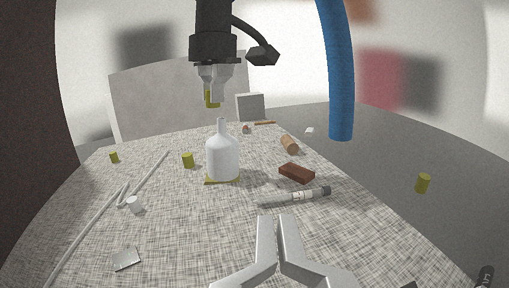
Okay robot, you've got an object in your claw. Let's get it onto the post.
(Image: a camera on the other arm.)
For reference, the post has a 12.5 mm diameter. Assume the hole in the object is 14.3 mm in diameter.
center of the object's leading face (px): [213, 106]
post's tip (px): [221, 118]
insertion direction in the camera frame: [-0.03, 0.93, 0.37]
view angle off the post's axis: 76°
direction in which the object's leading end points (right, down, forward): [-0.02, 0.93, 0.37]
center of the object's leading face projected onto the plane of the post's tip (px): [213, 118]
